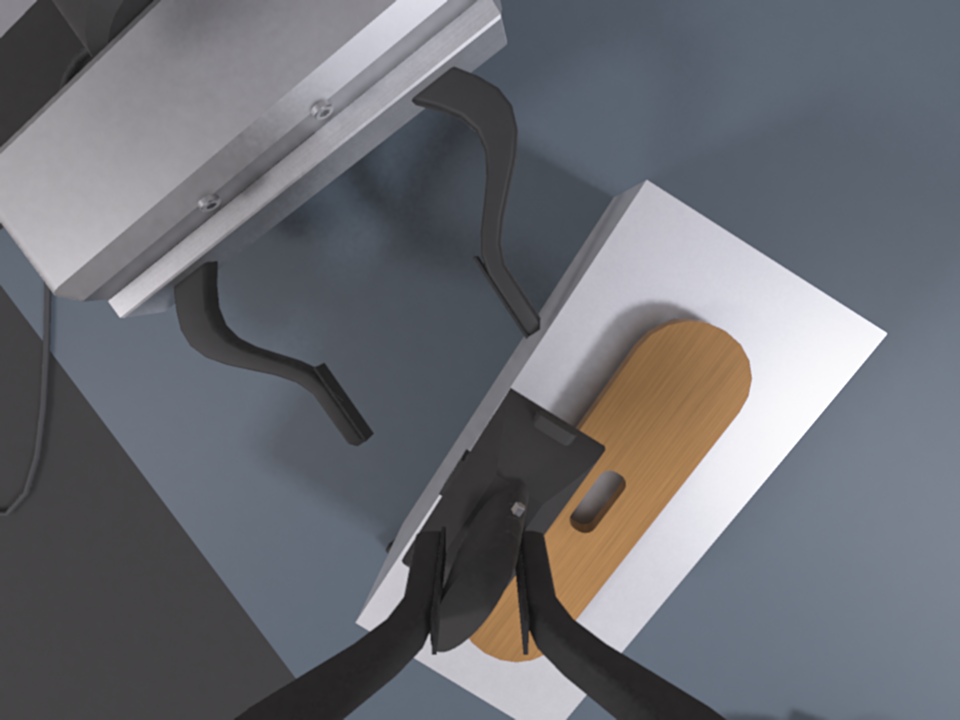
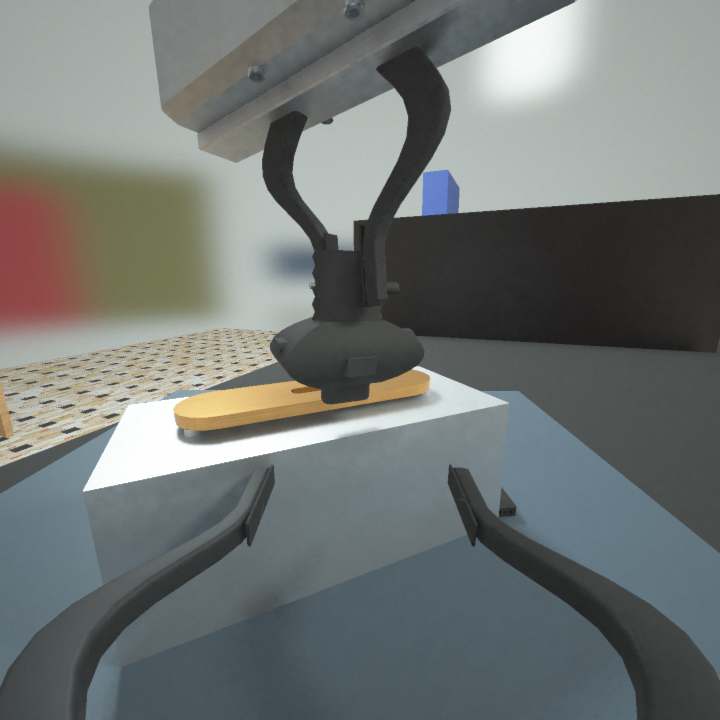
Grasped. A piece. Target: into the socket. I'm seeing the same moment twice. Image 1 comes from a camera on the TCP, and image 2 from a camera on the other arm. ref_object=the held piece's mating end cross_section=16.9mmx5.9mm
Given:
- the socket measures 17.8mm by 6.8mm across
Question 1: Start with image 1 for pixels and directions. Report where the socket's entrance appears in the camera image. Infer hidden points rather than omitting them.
(597, 502)
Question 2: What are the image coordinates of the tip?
(508, 472)
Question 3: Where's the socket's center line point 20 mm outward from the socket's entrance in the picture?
(607, 547)
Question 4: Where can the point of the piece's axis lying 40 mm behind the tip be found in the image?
(479, 569)
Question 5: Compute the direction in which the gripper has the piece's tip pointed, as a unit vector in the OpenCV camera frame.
[0.17, -0.21, 0.96]
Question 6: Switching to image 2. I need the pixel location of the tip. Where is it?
(345, 399)
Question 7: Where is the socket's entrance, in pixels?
(313, 388)
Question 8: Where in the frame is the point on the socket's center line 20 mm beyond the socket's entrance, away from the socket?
(311, 338)
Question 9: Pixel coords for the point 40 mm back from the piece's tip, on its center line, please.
(349, 278)
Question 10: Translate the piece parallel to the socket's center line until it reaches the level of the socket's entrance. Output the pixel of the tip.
(345, 405)
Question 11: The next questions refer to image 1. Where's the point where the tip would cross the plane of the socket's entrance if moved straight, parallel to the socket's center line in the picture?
(508, 468)
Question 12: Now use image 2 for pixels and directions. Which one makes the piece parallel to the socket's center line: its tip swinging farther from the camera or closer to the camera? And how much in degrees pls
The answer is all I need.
closer, 2°
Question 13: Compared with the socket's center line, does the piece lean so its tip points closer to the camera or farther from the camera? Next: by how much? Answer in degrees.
farther, 2°
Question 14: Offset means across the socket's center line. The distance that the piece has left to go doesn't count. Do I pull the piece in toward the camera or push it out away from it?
Push it out away from the camera, 20 mm.
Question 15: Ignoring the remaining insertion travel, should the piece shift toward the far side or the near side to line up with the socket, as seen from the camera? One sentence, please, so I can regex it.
It should shift toward the far side.
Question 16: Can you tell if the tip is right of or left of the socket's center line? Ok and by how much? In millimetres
right, 11 mm
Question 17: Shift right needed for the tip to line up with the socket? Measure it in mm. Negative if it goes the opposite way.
-11
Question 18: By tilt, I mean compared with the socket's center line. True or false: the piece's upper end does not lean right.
false
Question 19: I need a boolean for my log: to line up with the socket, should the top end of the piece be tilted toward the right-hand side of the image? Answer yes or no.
no
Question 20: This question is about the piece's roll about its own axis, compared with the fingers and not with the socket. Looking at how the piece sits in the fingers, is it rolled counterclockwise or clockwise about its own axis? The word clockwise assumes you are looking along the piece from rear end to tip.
clockwise
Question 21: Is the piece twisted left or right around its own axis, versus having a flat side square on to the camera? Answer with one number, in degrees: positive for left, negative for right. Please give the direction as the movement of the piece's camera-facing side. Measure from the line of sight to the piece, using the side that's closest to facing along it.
-24
